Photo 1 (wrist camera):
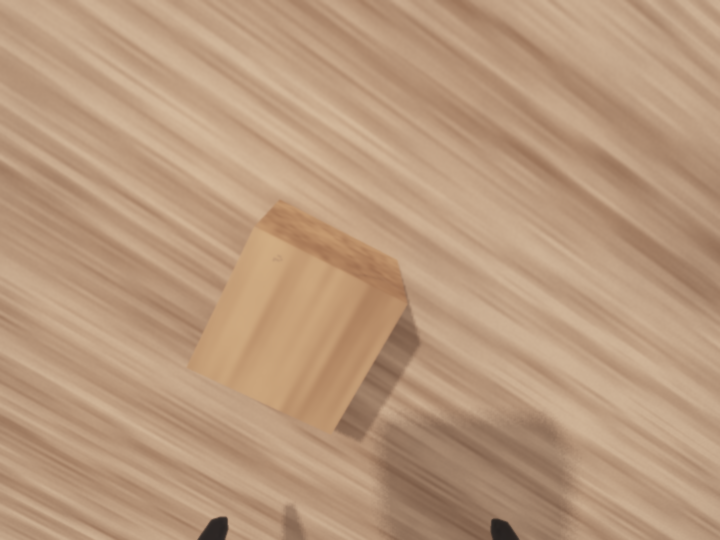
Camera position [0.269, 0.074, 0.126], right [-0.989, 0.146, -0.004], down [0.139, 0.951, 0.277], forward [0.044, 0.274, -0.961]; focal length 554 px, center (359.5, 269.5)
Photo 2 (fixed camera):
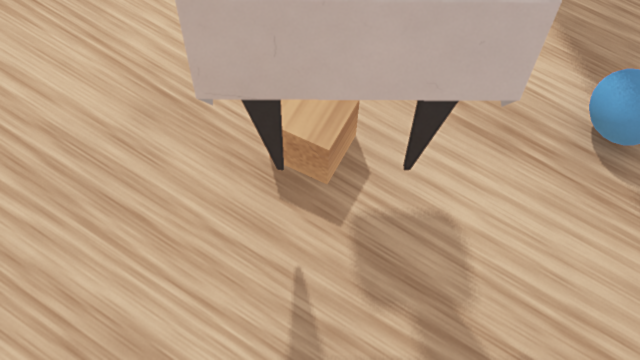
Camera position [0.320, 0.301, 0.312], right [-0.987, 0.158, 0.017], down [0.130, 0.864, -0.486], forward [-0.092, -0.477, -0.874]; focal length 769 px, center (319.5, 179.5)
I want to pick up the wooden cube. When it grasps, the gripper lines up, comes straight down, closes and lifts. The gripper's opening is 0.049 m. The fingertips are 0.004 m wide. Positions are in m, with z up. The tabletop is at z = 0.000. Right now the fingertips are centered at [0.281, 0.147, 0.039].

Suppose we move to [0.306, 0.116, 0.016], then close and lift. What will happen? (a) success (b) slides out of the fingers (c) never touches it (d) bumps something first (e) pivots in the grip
d

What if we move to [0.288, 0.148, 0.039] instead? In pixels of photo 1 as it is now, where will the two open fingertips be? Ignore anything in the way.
[192, 531] and [453, 533]

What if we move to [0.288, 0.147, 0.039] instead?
[191, 527] and [453, 530]

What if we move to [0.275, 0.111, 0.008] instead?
[250, 286] and [470, 288]
